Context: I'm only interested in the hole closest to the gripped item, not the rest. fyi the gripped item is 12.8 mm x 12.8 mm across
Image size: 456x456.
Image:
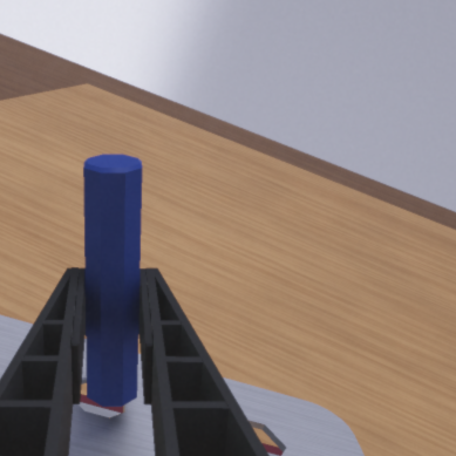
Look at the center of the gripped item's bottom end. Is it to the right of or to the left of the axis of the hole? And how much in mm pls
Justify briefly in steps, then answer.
Tip at (112, 394), hole at (98, 396)
Gap along the axis ≈ 1.9 mm
Pushed straight in, it lands at (109, 400)
Its miss has a component of 12.1 px right
Scale that way ≈ 3.86 px/mm
Offset = 12.1 / 3.86 = 3.1 mm
=> right, 3.1 mm

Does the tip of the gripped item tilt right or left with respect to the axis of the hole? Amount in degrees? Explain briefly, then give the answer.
Tip at (112, 394)
50 mm back along its center line: (112, 209)
If it were straight, that would be at (179, 221)
The difference has a component of 65.9 px left
At about 4.39 px/mm, that's 65.9 / 4.39 = 15.0 mm
Its rear end leans asin(15.0 / 50) = 17° that way, so its tip points right
=> right, 17°

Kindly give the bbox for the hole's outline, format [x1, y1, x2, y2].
[70, 378, 125, 415]

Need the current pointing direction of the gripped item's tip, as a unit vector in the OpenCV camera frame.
[0.00, 0.90, 0.44]

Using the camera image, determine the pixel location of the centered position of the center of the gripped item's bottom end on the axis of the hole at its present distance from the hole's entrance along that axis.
(100, 390)
